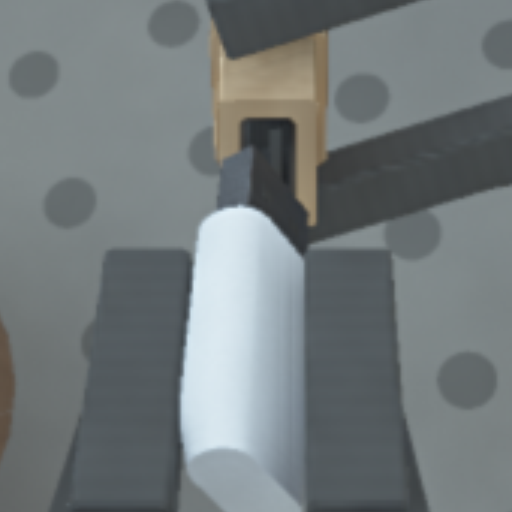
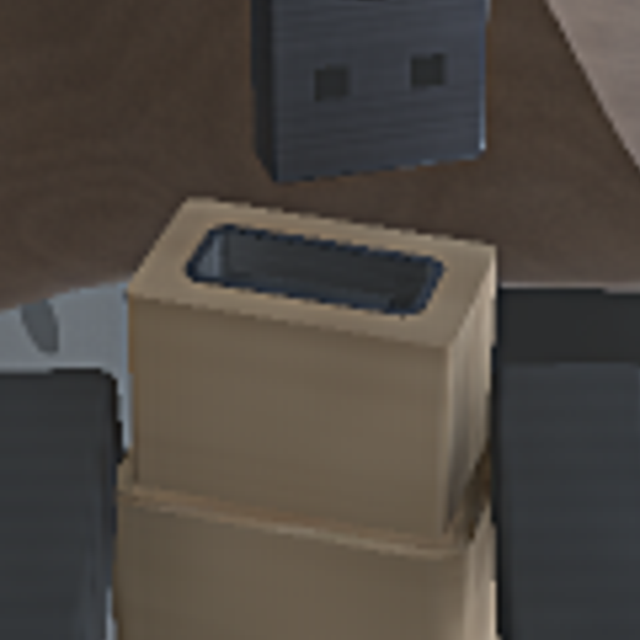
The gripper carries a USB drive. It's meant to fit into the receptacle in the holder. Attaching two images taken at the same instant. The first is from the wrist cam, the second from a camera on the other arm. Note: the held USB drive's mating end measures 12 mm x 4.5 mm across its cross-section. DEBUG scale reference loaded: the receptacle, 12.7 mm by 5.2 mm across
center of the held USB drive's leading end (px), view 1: [266, 186]
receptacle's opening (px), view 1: [268, 165]
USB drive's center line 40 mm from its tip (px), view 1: [247, 459]
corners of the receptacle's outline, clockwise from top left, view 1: [245, 122], [290, 121], [290, 206], [247, 207]
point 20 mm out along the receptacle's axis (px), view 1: [266, 277]
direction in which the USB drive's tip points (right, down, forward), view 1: [0.04, -0.70, 0.72]
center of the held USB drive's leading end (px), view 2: [368, 155]
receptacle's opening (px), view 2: [314, 269]
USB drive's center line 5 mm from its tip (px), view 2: [368, 72]
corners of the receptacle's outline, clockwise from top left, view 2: [221, 230], [434, 264], [410, 310], [193, 274]
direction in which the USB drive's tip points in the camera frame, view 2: [-0.01, 0.84, 0.55]
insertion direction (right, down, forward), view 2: [-0.03, 0.81, 0.58]
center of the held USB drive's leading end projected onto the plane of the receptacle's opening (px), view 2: [366, 277]
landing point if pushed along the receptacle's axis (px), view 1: [267, 145]
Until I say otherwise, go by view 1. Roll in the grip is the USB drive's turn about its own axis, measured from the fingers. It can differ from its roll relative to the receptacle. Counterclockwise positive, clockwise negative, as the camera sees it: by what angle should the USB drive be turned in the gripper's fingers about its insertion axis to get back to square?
-32°
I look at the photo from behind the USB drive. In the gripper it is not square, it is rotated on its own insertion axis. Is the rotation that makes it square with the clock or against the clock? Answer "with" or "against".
with
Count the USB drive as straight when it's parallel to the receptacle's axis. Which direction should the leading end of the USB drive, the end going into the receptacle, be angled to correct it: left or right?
left
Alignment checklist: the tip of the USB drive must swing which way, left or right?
left
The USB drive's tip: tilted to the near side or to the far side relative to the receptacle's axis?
near side
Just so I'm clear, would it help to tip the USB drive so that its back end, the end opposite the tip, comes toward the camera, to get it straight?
Yes
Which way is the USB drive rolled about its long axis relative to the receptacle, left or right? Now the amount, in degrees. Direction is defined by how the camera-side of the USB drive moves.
left, 32 degrees
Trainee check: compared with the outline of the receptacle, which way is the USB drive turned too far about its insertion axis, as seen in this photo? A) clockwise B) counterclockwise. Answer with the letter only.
B
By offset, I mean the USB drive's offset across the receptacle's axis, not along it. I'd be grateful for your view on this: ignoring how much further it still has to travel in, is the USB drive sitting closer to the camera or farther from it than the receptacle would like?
closer
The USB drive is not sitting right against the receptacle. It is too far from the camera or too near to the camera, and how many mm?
Too near to the camera, by 3.0 mm.
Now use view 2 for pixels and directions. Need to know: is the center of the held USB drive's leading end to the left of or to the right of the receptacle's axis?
right
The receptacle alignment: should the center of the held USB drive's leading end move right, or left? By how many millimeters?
left, 2.9 mm
